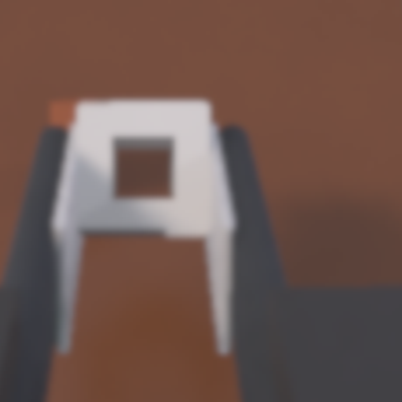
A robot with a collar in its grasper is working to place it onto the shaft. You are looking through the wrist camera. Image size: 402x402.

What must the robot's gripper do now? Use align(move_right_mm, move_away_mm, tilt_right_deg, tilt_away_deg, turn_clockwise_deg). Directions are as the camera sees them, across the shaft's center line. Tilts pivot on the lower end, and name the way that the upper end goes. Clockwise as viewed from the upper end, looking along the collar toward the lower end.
align(-9.1, 16.8, 1, 20, -2)
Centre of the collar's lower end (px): [143, 176]
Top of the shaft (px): [73, 118]
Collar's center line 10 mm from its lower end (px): [143, 172]
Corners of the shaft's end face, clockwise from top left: [55, 103], [90, 101], [91, 133], [55, 135]
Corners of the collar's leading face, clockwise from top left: [84, 117], [203, 117], [203, 236], [84, 236]
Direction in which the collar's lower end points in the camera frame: [0.02, 0.10, 0.99]
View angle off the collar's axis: 3 deg
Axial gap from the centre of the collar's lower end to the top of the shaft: 12.3 mm
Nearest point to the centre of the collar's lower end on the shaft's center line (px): [66, 82]
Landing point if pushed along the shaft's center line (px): [146, 208]
